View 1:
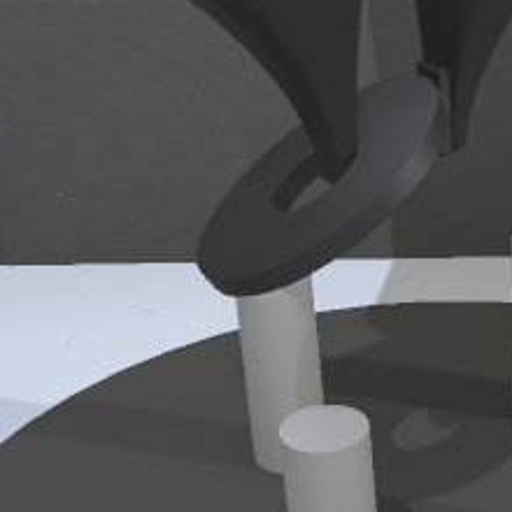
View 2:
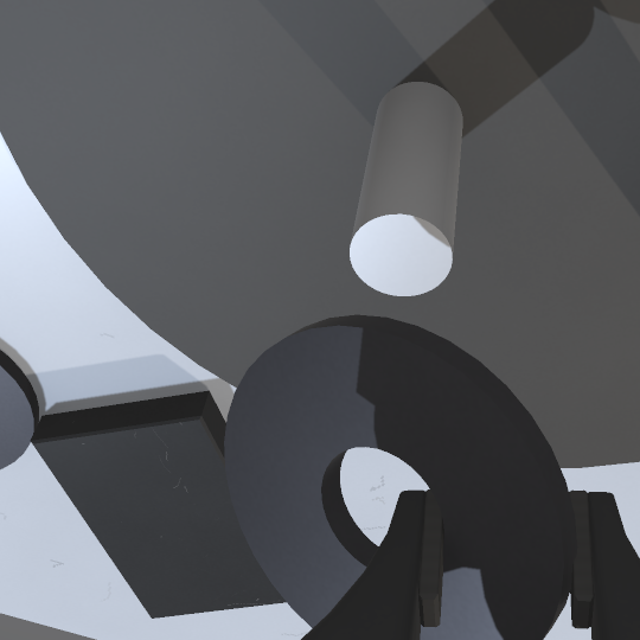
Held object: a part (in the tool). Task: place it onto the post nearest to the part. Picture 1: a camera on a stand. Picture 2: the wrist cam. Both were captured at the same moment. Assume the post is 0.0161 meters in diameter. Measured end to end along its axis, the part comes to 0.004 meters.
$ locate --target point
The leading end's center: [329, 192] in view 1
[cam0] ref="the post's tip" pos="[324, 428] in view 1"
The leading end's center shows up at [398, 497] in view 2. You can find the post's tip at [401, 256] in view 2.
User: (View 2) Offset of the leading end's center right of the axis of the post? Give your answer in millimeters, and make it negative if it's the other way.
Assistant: 4
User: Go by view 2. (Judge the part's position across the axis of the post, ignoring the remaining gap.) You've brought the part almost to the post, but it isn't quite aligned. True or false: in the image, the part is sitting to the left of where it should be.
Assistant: False
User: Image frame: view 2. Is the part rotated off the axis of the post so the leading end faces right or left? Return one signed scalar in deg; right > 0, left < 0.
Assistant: 29
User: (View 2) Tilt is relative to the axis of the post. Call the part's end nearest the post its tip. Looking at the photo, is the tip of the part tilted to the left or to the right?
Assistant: To the right.
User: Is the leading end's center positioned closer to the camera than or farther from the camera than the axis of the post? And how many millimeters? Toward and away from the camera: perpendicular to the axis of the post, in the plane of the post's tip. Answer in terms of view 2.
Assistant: 3 mm farther
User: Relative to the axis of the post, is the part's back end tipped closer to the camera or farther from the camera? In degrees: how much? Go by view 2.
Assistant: 13° closer
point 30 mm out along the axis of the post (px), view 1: [309, 278]
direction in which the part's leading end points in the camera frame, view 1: [0.57, 0.70, 0.44]
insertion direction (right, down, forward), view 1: [0.05, 0.88, 0.47]
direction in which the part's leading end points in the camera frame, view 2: [0.46, -0.31, 0.83]
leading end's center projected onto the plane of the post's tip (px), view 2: [423, 273]
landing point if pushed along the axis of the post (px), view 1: [350, 428]
